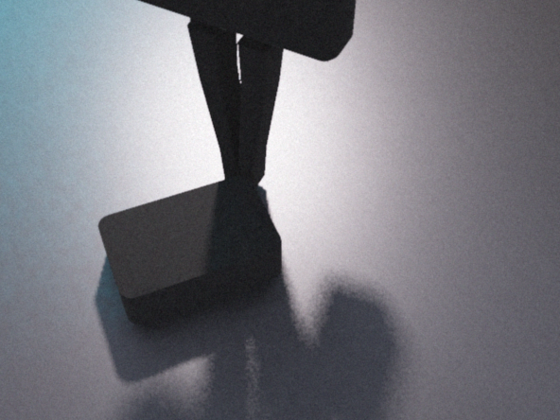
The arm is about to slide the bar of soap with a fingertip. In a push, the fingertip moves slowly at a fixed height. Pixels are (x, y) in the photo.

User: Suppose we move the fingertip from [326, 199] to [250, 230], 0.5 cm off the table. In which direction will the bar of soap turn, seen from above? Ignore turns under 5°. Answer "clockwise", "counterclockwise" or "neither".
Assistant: neither
